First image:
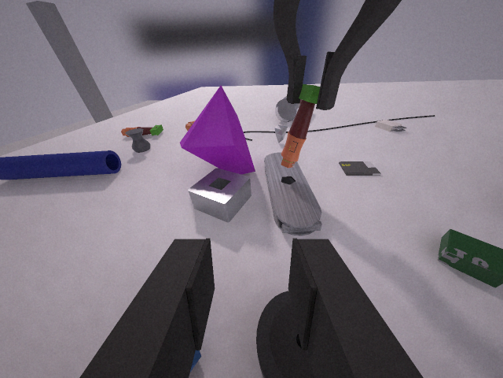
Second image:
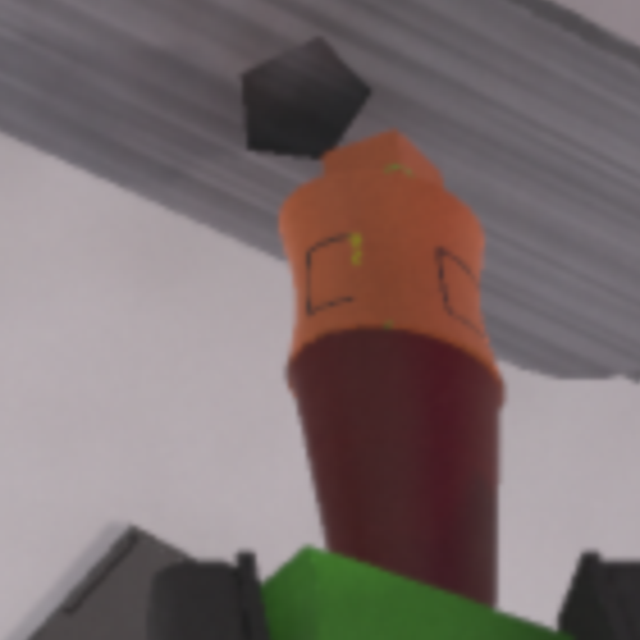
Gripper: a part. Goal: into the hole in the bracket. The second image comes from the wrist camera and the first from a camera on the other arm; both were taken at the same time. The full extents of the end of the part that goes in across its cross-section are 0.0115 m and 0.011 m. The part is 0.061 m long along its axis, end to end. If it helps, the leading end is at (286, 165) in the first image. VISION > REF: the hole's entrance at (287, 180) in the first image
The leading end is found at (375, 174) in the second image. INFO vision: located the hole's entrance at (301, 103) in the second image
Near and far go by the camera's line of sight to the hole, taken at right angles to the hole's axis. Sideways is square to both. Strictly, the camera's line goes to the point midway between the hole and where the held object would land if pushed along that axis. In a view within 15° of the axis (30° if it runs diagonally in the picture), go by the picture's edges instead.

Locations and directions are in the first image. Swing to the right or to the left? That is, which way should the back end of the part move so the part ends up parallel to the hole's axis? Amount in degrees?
14° left
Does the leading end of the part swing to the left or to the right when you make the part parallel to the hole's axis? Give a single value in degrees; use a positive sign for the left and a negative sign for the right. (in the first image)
-14
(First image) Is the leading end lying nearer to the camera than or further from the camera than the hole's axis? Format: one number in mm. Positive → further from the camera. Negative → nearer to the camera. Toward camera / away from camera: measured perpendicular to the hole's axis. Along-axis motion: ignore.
+5.9
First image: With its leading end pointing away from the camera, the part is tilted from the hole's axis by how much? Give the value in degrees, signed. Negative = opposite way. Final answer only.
-9
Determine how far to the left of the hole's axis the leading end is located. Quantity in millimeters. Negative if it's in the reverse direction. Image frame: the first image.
+2.2
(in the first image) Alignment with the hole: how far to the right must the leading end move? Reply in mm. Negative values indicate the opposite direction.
+2.2
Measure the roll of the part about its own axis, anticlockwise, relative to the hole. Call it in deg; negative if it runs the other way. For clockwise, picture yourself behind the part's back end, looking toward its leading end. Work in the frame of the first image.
0
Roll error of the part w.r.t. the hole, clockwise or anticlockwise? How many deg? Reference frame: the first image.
0°
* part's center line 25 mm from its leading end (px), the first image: (296, 137)
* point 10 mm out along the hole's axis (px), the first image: (288, 170)
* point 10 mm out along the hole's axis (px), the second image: (313, 147)
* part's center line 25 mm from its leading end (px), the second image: (394, 371)
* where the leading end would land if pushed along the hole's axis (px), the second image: (358, 122)
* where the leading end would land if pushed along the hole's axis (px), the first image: (285, 176)
